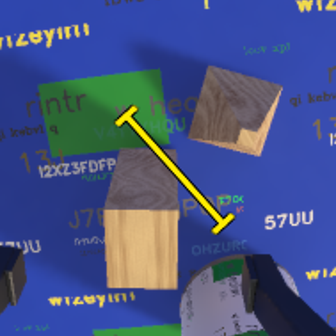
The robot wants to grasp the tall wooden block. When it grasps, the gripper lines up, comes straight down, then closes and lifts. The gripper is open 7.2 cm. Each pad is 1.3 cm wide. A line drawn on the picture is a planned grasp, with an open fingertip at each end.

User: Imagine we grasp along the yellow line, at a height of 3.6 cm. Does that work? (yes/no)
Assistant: no
